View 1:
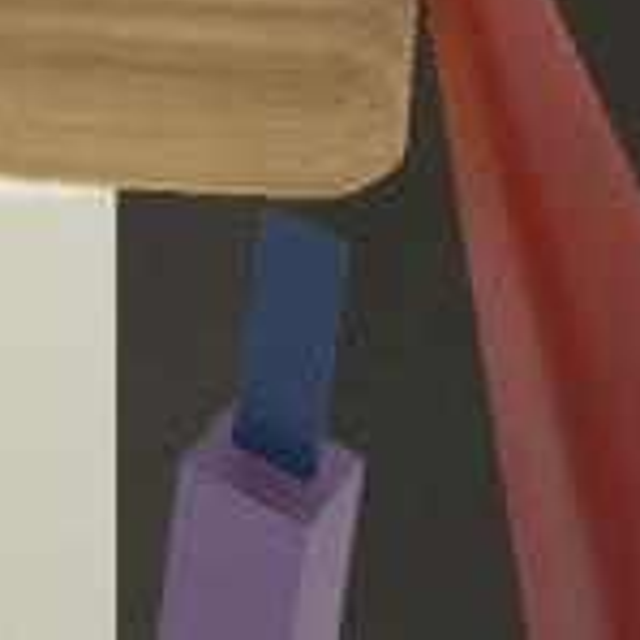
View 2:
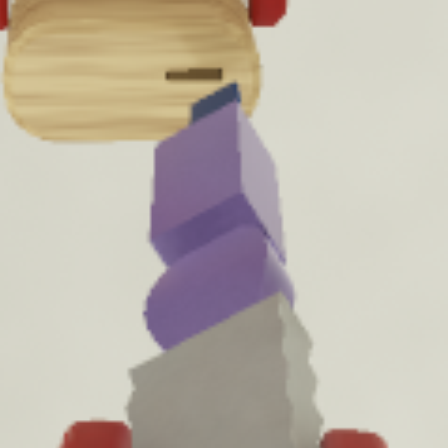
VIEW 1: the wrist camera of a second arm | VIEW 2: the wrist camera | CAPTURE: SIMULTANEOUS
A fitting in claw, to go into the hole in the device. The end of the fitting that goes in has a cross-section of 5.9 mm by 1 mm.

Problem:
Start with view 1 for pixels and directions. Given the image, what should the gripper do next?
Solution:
Swing the fitting's tail end 4 degrees to the right, pivoting on its leading end. Twist it 30 degrees clockwise, as seen from its tail end. Move the fitting 1.7 mm to the left and 0.5 mm toward the viewer. Then push it straight in.

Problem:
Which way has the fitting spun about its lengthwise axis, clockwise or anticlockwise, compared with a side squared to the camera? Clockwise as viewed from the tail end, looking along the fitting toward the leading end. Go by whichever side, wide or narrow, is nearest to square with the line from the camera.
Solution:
Anticlockwise
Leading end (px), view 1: x=305, y=227
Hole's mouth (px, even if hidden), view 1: x=282, y=147
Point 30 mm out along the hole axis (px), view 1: x=254, y=573
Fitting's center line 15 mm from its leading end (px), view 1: x=275, y=442
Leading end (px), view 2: x=214, y=96
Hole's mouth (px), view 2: x=195, y=75
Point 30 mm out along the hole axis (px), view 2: x=214, y=188
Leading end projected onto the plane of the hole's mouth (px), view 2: x=210, y=78
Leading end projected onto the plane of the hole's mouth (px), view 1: x=310, y=145
